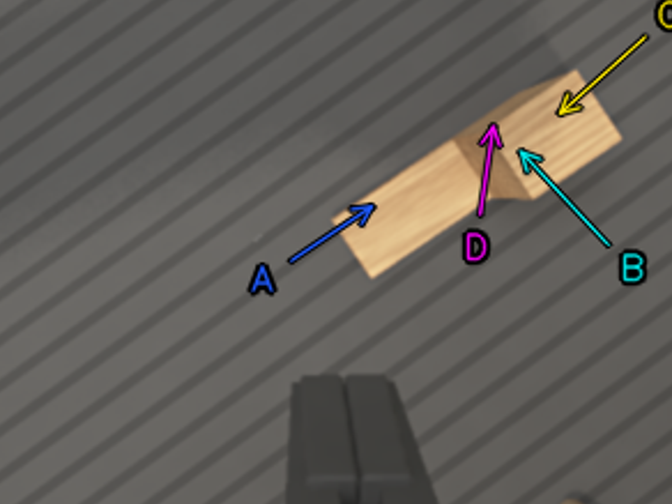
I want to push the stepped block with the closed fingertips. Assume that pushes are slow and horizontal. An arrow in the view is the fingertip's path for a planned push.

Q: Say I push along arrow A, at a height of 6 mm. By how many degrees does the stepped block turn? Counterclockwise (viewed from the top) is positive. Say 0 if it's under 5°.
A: 0
